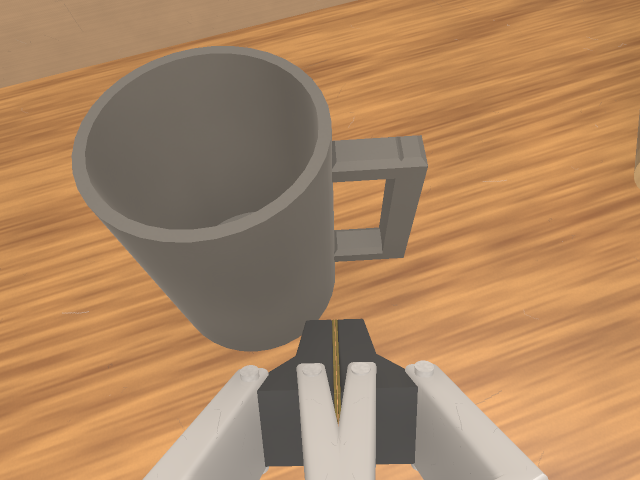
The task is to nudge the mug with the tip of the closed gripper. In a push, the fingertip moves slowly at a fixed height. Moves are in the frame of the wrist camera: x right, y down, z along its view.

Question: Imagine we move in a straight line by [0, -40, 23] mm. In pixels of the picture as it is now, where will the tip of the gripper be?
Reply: [332, 224]

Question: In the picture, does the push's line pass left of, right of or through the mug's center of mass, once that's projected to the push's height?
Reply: Right of it

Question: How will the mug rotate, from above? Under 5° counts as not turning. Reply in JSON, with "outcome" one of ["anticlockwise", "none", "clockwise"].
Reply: {"outcome": "anticlockwise"}

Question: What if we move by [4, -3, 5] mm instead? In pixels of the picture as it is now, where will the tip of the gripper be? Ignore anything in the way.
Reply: [349, 340]

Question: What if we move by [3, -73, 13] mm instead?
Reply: [342, 127]
